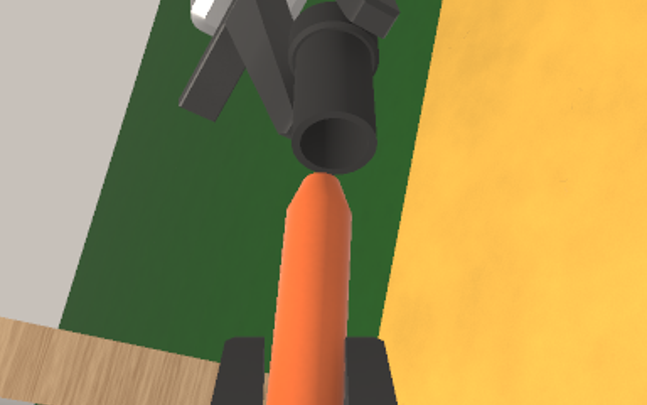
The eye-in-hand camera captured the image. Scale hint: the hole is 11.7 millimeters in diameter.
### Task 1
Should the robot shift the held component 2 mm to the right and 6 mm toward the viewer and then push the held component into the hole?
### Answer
No. Swing the held component's tail end 3° to the right and 9° toward the viewer, pivoting on its leading end. Then make that move, and guide it straight in.
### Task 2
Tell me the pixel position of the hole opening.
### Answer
[334, 144]
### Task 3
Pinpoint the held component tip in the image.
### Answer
[321, 183]
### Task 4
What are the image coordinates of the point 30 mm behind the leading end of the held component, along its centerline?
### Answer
[309, 347]
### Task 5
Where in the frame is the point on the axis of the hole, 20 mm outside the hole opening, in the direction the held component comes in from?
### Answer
[335, 233]
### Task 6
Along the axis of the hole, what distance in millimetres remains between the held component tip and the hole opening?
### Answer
4 mm
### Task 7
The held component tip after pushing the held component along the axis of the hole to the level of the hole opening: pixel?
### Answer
[321, 169]
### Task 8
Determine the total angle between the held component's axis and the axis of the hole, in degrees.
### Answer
9°
